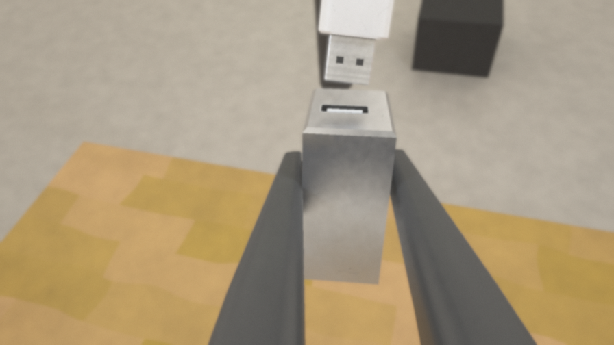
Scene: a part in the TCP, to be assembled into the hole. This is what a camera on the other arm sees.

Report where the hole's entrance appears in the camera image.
[344, 108]
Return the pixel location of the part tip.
[346, 81]
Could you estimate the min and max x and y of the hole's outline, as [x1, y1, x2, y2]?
[320, 104, 368, 113]
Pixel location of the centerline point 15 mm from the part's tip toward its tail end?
[354, 24]
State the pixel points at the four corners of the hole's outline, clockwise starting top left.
[321, 104], [367, 106], [368, 113], [320, 111]
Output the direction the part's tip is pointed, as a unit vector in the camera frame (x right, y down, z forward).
[-0.10, 0.94, 0.31]
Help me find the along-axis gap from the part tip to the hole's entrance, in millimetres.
6.4
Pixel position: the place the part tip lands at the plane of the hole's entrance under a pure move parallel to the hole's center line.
[345, 103]
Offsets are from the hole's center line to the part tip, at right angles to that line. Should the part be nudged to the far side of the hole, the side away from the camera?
No
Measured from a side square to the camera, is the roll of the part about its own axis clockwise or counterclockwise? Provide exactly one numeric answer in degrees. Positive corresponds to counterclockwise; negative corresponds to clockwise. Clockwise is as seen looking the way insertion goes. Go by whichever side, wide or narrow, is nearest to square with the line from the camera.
3.7
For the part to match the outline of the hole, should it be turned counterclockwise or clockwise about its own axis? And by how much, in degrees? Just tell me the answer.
2.7 deg clockwise
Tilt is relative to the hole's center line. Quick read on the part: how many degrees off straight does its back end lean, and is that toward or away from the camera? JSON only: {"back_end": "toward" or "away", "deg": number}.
{"back_end": "away", "deg": 11.9}
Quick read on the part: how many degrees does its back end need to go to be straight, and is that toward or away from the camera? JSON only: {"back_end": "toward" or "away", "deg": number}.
{"back_end": "toward", "deg": 11.9}
